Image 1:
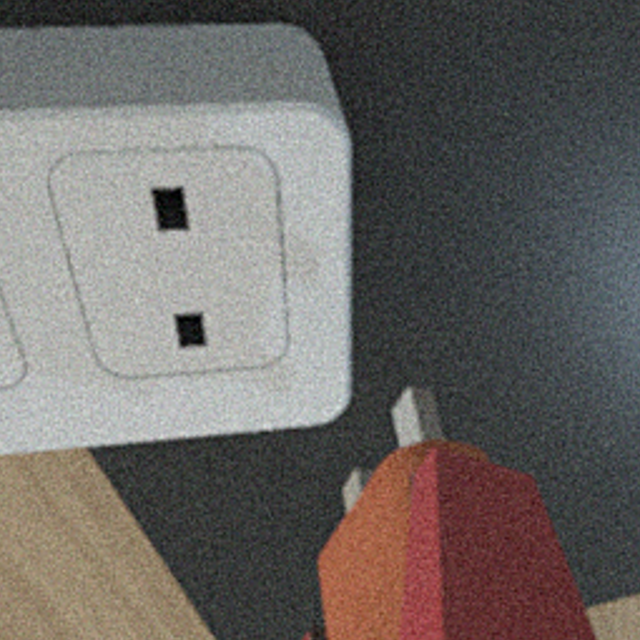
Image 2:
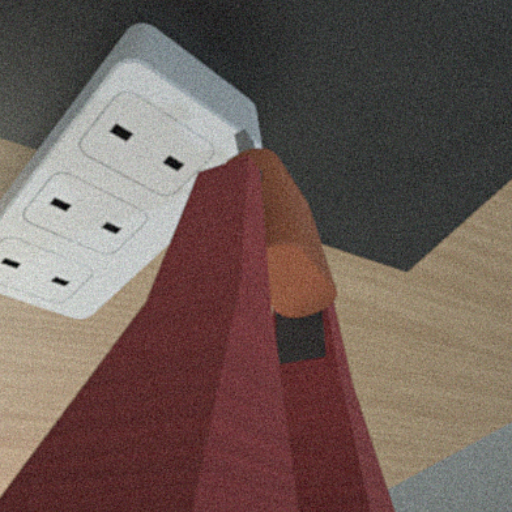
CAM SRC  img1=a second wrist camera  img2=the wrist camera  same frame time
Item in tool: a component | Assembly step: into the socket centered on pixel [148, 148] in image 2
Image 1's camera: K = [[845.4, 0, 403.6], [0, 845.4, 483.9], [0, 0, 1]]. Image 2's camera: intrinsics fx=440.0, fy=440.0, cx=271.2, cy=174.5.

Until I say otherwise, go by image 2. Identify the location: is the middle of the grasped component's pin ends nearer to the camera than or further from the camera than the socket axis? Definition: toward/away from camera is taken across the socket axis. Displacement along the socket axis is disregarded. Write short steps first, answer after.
Image 2: tip at (258, 158), socket at (148, 148)
Image 1: tip at (384, 440), socket at (181, 273)
Let g be the gap along the axis, d the offset away from image 2's camera, and s the offset to the right in image 2
s ≈ 38.0 mm
In image 2 it looks -3.2 mm out along the axis: 0.59 g + 0.79 d - 0.15 s = -3.2
In image 1 it looks 33.0 mm across the axis (right is positive): -0.72 d + 0.69 s = 33.0
Solving: g = 16.8 mm, d = -9.4 mm
Final answer: nearer
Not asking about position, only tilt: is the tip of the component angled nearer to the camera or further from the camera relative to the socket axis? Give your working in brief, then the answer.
Tip at (258, 158)
30 mm back along its center line: (276, 227)
If it were straight, that would be at (268, 222)
The difference has a component of 6.6 px further from the camera
At about 2.5 px/mm, that's 6.6 / 2.5 = 2.6 mm
Its rear end leans asin(2.6 / 30) = 5° that way, so its tip points nearer to the camera
Final answer: nearer
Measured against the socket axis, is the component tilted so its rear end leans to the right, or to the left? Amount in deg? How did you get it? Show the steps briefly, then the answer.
Tip at (258, 158)
30 mm back along its center line: (276, 227)
If it were straight, that would be at (268, 222)
The difference has a component of 9.3 px to the right
At about 3.46 px/mm, that's 9.3 / 3.46 = 2.7 mm
Its rear end leans asin(2.7 / 30) = 5° that way, so its tip points to the left
Final answer: 5° right
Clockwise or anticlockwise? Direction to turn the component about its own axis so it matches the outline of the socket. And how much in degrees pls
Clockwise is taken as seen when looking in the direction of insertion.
21° anticlockwise
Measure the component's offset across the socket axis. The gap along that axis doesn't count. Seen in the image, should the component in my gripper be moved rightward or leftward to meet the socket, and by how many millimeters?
Leftward, 38.0 mm
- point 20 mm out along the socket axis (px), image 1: (183, 352)
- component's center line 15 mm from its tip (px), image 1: (398, 512)
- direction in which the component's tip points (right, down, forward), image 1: [-0.17, -0.80, 0.57]
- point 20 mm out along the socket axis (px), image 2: (142, 184)
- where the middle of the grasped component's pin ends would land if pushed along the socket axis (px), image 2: (254, 130)
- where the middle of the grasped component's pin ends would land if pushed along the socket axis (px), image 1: (368, 378)
